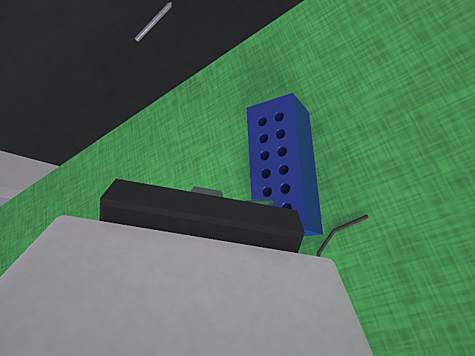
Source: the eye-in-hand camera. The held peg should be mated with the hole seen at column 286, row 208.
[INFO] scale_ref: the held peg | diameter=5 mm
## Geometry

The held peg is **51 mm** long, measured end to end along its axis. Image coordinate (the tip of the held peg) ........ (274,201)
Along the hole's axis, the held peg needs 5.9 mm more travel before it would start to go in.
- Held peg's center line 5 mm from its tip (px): (266,202)
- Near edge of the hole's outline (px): (291,209)
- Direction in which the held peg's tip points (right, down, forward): [0.85, -0.05, 0.53]
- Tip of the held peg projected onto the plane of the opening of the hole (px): (278,203)
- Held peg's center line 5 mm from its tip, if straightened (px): (270,200)

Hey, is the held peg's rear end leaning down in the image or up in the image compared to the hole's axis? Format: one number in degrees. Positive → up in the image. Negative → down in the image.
-22

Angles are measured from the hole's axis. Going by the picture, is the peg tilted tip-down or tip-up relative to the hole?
tip-up

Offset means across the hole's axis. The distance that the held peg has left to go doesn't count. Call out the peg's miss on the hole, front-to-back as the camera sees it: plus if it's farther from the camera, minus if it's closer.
+5.4 mm

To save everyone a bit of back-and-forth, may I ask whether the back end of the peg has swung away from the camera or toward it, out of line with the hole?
Away

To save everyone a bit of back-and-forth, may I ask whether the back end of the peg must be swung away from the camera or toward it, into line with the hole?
Toward

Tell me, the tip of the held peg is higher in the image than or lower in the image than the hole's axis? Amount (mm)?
0.7 mm higher

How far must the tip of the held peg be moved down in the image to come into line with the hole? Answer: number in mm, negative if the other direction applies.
0.7
